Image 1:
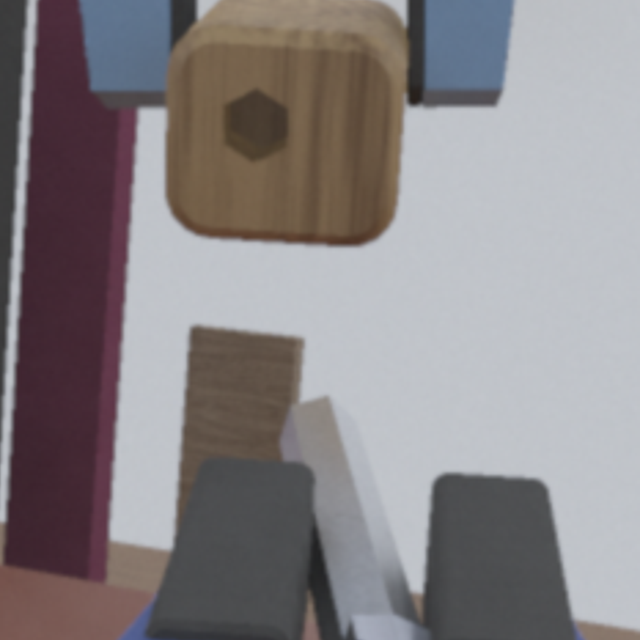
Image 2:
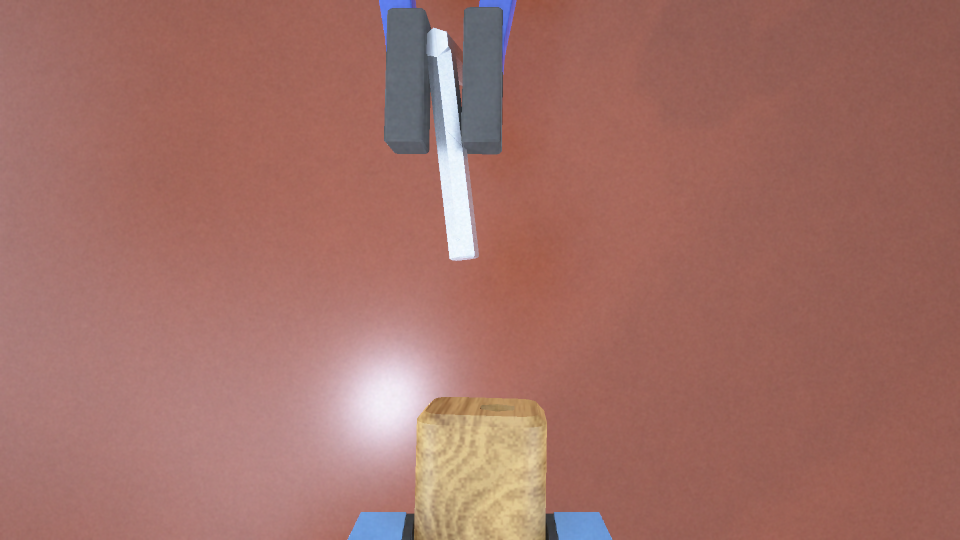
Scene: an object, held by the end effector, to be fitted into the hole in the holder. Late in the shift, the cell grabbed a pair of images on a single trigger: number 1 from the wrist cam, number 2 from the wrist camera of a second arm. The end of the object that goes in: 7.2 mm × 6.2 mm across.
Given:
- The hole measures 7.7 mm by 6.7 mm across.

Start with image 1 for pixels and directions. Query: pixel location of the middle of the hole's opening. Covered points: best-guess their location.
(255, 126)
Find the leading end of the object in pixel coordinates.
(317, 429)
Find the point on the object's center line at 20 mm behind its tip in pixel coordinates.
(338, 510)
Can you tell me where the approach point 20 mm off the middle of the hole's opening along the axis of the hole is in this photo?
(237, 161)
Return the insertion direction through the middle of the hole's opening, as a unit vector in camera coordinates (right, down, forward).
[0.04, -0.35, 0.94]
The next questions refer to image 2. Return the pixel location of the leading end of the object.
(464, 259)
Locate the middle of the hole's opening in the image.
(497, 407)
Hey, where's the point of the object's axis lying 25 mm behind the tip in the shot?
(452, 155)
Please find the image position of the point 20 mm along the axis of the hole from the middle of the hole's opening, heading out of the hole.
(499, 305)
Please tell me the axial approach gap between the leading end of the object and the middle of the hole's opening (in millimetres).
30
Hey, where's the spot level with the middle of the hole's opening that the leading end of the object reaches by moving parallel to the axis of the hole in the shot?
(462, 388)
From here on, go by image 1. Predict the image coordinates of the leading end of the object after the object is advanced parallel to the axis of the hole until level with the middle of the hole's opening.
(332, 339)
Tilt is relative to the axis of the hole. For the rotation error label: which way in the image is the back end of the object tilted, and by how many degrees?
Right, 7.7°
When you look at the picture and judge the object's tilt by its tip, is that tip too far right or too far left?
The tip is too far left.
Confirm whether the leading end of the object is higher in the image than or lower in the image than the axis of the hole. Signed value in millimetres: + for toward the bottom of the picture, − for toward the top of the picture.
22
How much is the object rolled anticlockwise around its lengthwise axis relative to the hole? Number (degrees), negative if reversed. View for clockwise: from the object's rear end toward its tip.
-13.0
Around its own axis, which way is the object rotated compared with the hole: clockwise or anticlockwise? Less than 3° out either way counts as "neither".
Clockwise
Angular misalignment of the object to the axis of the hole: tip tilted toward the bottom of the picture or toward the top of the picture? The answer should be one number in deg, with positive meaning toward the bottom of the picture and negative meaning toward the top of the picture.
-0.9
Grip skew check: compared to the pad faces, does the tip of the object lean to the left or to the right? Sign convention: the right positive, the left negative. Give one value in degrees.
-7.8
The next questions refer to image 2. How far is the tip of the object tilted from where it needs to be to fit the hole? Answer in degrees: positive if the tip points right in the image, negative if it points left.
+7.7°
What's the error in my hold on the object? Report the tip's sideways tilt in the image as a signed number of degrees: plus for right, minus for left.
7.7°
